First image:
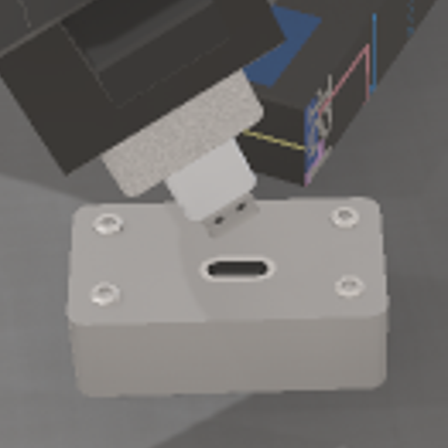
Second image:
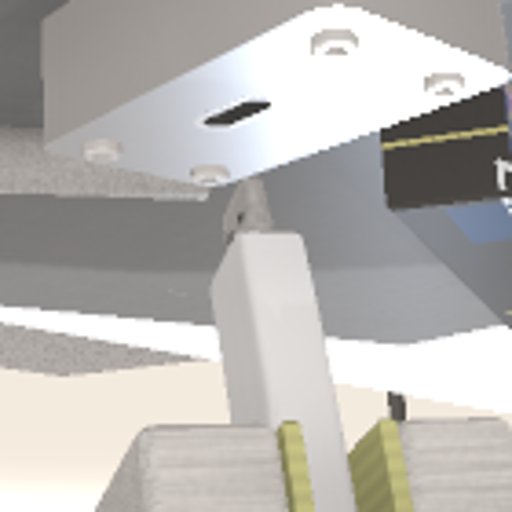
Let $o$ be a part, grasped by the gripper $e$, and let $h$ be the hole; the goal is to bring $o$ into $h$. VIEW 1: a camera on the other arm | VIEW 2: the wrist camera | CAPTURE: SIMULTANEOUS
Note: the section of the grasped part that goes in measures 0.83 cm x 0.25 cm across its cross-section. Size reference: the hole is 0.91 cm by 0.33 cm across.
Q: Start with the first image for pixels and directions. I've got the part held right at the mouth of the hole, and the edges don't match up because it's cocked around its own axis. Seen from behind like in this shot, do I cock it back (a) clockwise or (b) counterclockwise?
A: a
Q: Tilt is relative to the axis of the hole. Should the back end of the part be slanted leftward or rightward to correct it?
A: It should be slanted rightward.
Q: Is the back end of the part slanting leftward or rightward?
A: It slants leftward.
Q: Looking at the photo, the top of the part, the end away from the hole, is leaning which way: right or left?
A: left
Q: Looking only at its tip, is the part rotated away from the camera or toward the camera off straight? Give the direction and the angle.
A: Away from the camera, 5°
